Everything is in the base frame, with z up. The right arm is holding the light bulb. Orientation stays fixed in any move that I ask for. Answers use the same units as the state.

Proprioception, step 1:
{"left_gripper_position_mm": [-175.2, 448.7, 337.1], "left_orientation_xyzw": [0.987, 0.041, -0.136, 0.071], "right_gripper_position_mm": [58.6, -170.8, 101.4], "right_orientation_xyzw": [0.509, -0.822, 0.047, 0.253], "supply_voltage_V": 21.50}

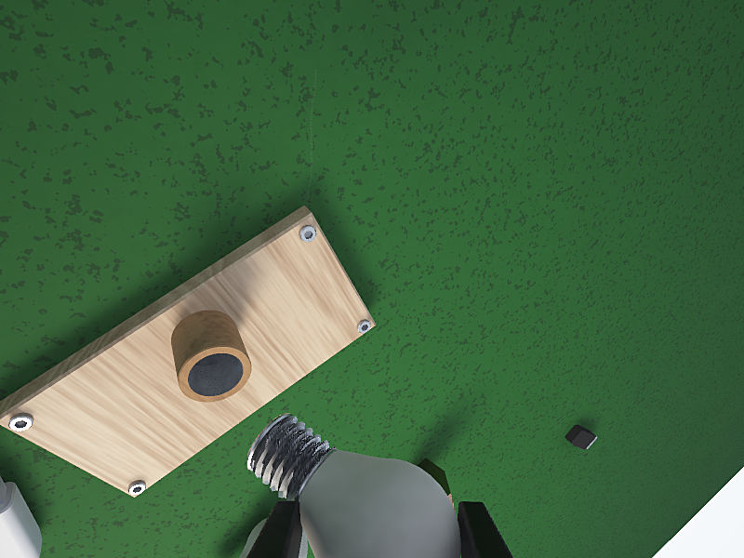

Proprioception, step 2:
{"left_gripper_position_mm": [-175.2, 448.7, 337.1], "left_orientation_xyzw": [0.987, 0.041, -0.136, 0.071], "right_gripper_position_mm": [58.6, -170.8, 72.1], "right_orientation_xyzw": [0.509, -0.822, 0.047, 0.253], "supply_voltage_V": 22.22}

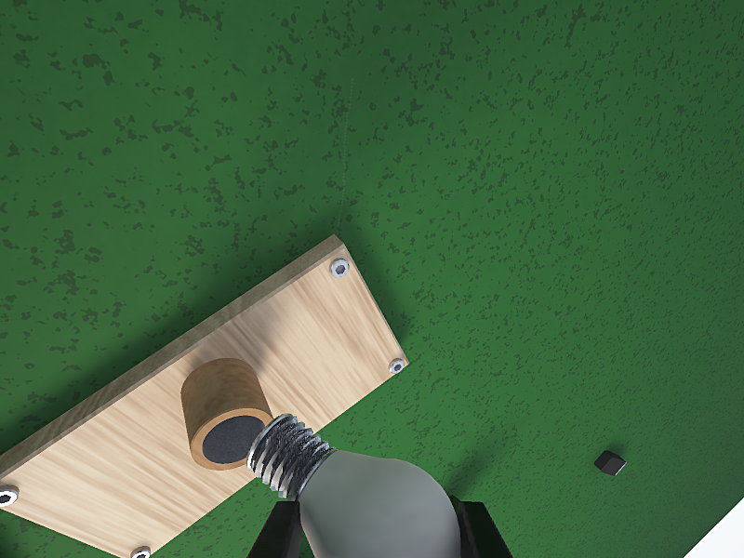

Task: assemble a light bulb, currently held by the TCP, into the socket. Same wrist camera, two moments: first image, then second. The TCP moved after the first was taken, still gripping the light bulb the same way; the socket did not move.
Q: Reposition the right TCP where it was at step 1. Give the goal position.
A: [58.6, -170.8, 101.4]
